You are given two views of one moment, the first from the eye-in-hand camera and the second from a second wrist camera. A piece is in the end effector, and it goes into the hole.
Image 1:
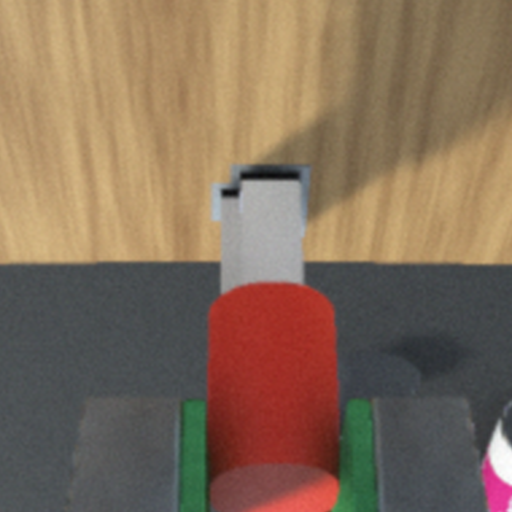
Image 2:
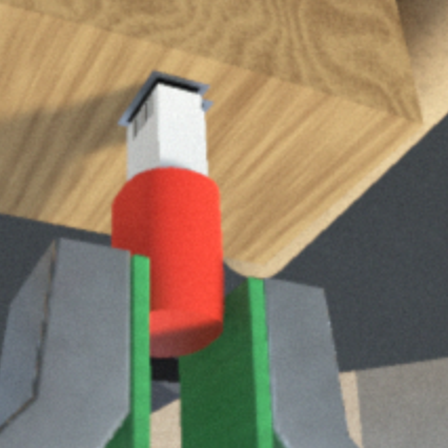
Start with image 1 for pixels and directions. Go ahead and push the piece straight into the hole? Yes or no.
Yes. It's lined up and straight, so slide it straight in.
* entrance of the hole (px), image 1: (269, 202)
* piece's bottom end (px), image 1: (268, 209)
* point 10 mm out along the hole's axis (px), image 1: (270, 273)
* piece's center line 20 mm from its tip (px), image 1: (271, 359)
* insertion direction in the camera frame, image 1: [0.00, -0.90, 0.44]
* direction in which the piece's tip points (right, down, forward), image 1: [0.00, -0.90, 0.44]
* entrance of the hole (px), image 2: (162, 105)
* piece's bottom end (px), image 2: (163, 110)
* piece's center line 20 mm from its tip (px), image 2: (165, 228)
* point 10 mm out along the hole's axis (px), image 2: (163, 160)
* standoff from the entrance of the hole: 1.1 mm
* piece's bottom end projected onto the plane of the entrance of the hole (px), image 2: (162, 105)
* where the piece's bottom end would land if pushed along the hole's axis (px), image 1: (268, 202)
